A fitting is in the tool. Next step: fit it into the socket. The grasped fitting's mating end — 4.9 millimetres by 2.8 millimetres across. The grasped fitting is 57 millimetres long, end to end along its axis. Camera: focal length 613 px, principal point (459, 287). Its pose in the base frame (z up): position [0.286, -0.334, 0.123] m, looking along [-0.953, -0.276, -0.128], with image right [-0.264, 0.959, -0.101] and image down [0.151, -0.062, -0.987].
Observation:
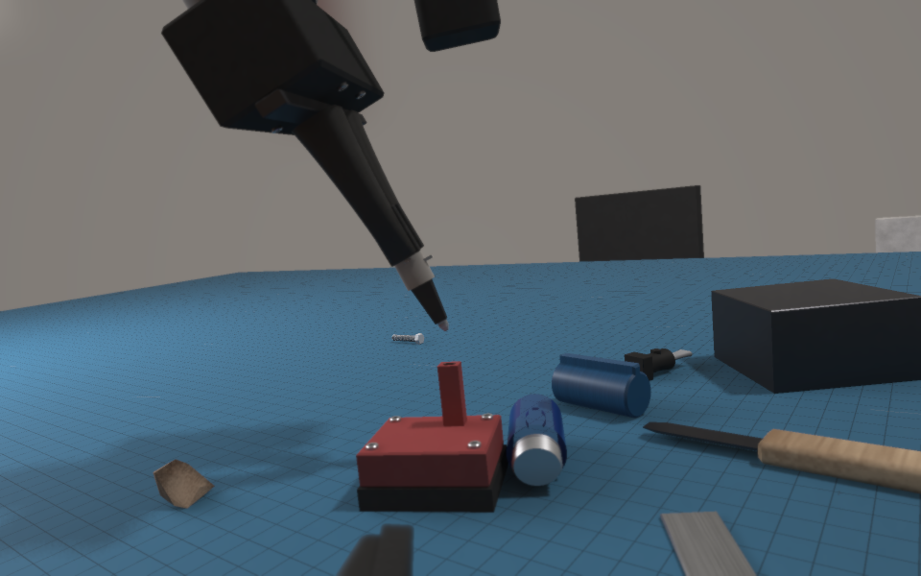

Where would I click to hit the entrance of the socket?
(449, 363)
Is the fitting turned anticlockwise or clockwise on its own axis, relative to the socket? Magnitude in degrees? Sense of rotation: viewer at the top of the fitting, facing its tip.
Unclear from this view: probably between 24.0° clockwise and 22.0° anticlockwise. I'd look again from closer, or from another side.
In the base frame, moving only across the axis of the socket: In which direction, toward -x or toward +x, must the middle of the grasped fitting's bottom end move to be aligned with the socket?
+x
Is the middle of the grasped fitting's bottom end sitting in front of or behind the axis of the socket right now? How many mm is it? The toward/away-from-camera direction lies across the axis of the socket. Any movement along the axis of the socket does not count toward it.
behind, 17.5 mm
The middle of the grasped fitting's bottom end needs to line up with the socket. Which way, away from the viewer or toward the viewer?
toward
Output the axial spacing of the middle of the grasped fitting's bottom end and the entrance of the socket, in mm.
11.9 mm
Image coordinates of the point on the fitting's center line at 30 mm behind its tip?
(416, 275)
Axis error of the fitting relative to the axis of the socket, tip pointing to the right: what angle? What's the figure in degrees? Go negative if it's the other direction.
22.3
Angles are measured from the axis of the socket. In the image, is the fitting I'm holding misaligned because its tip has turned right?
Yes
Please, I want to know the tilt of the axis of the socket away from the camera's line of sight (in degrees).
75.7°
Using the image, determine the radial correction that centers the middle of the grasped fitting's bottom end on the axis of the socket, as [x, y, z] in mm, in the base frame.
[16.8, 4.9, 0.0]
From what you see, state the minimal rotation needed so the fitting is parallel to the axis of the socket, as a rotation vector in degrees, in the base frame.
[-22, -4, 0]
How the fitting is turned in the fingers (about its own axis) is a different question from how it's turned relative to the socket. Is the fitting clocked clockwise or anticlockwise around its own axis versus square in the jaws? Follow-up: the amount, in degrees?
Can't tell exactly from this view: somewhere between 19.0° clockwise and 27.0° anticlockwise. A closer look or another angle would help.
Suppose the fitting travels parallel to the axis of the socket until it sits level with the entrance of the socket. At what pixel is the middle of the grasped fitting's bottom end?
(449, 354)
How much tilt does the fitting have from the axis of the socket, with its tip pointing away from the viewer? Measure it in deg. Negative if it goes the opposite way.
-3.4
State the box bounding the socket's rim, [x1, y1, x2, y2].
[443, 362, 455, 365]
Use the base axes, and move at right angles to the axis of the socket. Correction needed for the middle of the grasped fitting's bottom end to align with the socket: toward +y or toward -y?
+y
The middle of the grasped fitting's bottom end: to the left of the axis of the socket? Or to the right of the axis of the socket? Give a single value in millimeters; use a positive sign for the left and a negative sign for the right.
-0.5
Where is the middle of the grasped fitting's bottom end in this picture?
(446, 330)
